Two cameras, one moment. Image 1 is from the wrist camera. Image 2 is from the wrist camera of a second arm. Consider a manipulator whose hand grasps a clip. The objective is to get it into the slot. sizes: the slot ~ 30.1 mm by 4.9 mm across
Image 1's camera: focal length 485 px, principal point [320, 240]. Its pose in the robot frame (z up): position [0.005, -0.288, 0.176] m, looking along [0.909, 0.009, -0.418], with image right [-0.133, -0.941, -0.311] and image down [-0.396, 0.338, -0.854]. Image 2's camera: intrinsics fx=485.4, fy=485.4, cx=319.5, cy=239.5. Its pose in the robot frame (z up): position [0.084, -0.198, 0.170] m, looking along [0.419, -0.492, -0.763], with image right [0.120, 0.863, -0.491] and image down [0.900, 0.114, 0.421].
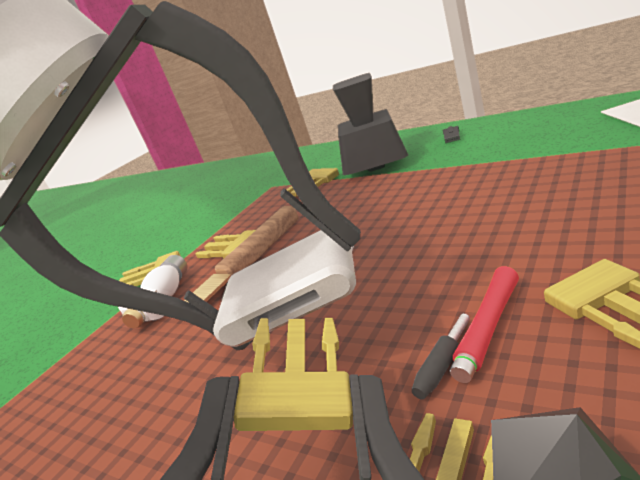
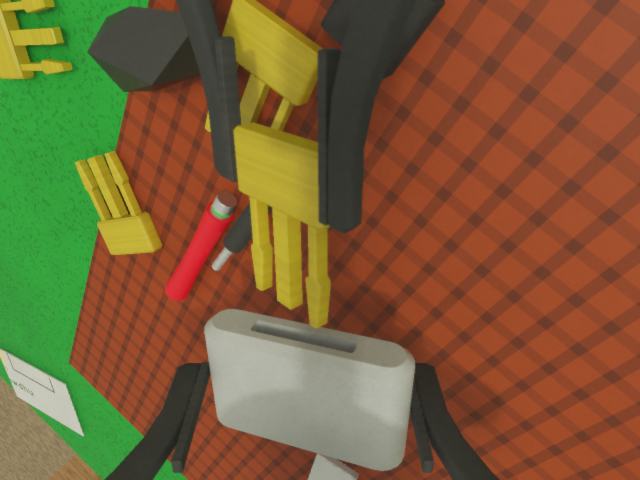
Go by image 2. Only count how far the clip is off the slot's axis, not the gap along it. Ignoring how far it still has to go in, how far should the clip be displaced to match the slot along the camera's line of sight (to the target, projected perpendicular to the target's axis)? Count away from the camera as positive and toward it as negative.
-4 mm
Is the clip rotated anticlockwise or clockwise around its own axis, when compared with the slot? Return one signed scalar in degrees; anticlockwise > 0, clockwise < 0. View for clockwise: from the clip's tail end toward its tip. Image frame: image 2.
-29.2
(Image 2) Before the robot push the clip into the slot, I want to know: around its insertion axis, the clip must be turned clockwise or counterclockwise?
Counterclockwise
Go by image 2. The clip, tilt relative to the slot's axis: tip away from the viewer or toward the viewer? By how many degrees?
Toward, 1.3°
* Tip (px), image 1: [296, 322]
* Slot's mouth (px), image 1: [283, 310]
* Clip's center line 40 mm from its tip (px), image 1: [294, 405]
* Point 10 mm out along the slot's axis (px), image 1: [281, 325]
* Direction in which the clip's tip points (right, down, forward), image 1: [-0.02, -0.45, 0.89]
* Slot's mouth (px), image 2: [303, 335]
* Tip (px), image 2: [289, 303]
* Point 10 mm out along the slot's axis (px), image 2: [302, 306]
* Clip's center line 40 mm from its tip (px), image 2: [284, 163]
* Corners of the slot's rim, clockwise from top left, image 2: [257, 319], [358, 341], [353, 353], [249, 330]
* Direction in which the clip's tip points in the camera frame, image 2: [0.01, 0.89, 0.46]
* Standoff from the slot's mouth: 8 mm
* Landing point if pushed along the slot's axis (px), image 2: [290, 326]
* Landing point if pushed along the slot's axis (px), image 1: [297, 310]
